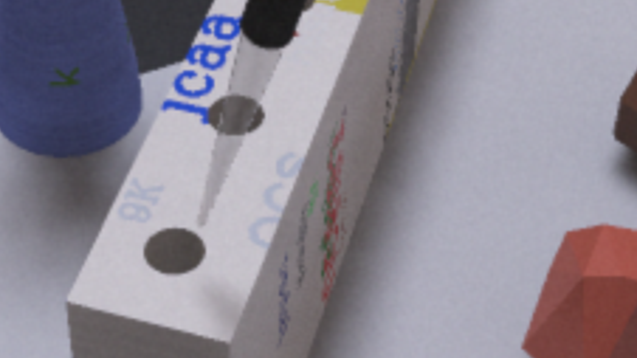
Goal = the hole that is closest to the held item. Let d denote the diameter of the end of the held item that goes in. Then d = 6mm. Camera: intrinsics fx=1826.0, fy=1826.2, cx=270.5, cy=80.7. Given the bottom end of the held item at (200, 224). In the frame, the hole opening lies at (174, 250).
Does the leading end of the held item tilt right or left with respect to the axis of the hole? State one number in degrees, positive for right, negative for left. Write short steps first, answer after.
Leading end at (200, 224)
30 mm back along its center line: (248, 83)
If it were straight, that would be at (196, 72)
The difference has a component of 51.0 px right
At about 7.65 px/mm, that's 51.0 / 7.65 = 6.7 mm
Its rear end leans asin(6.7 / 30) = 13° that way, so its leading end points left
Answer: -13
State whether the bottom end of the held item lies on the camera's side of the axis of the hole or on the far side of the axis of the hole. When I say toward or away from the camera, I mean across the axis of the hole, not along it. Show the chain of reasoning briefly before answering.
Leading end at (200, 224), hole at (174, 250)
Gap along the axis ≈ 10.5 mm
Pushed straight in, it lands at (201, 271)
Its miss has a component of 21.6 px towards the camera
Scale that way ≈ 5.23 px/mm
Offset = 21.6 / 5.23 = 4.1 mm
Answer: Camera's side
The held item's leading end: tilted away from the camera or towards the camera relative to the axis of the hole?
Away
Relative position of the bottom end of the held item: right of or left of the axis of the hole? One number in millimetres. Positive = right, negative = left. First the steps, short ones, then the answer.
Leading end at (200, 224), hole at (174, 250)
Gap along the axis ≈ 10.5 mm
Pushed straight in, it lands at (201, 271)
Its miss has a component of 26.3 px right
Scale that way ≈ 6.81 px/mm
Offset = 26.3 / 6.81 = 3.9 mm
Answer: +3.9
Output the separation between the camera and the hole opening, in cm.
27.1 cm
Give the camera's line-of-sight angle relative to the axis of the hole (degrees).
40
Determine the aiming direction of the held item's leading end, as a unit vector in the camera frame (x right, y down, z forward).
[-0.24, 0.67, 0.71]
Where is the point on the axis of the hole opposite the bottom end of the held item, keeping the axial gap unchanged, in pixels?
(172, 203)
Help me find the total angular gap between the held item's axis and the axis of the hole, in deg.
13
